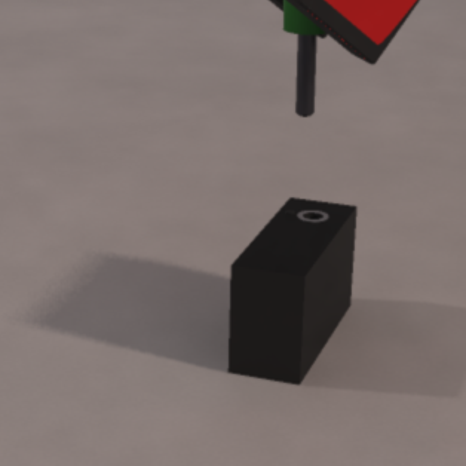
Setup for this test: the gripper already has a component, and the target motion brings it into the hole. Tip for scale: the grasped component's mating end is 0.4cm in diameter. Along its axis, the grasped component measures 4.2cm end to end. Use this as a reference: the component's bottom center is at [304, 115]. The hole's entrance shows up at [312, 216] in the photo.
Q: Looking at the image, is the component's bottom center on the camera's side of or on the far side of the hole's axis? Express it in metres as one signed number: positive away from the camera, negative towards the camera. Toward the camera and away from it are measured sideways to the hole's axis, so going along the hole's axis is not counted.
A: 0.0035
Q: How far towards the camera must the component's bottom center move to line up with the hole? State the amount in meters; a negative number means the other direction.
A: 0.0035
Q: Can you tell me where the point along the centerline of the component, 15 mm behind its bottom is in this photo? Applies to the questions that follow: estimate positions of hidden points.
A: [307, 44]
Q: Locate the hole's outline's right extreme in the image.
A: [323, 216]
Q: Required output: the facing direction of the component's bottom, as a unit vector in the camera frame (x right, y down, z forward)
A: [0.00, 0.91, 0.42]
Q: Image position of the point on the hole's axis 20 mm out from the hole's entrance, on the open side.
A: [317, 126]
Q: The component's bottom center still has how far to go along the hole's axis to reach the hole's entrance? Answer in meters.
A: 0.0212 m
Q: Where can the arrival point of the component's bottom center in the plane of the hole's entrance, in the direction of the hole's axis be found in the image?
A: [300, 209]
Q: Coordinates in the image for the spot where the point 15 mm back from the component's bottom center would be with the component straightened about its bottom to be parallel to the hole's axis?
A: [308, 44]
